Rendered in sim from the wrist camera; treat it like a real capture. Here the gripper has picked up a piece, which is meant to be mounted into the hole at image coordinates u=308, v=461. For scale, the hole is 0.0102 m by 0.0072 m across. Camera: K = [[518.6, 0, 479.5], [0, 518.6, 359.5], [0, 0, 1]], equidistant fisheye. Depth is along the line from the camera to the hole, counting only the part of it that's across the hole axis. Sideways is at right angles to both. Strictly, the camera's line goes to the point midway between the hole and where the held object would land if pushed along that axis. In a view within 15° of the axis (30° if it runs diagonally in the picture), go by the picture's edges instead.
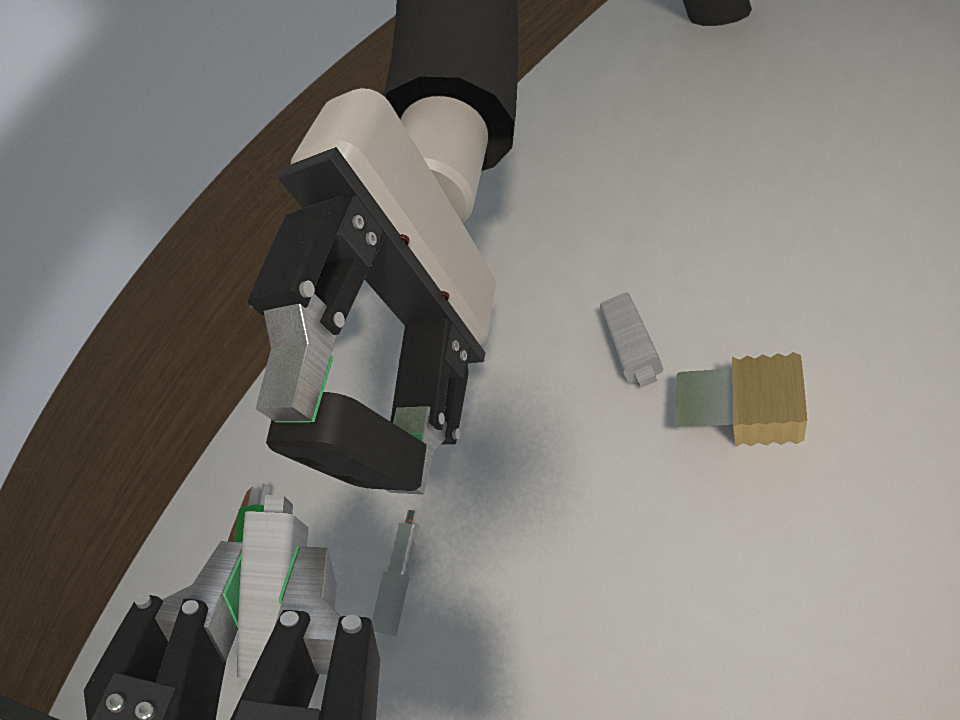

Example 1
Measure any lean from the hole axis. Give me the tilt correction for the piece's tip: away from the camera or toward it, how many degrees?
Toward the camera, 9°
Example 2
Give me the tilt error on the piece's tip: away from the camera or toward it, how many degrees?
Away from the camera, 9°
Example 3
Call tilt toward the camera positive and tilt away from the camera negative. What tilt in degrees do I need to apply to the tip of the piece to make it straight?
+9°
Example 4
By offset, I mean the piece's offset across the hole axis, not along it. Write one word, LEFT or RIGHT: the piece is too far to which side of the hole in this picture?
LEFT
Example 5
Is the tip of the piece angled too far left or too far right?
Too far left
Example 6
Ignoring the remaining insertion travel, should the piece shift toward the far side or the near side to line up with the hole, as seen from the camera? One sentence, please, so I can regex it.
It should shift toward the far side.
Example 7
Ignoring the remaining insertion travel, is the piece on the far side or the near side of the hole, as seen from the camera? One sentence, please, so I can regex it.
It is on the near side.
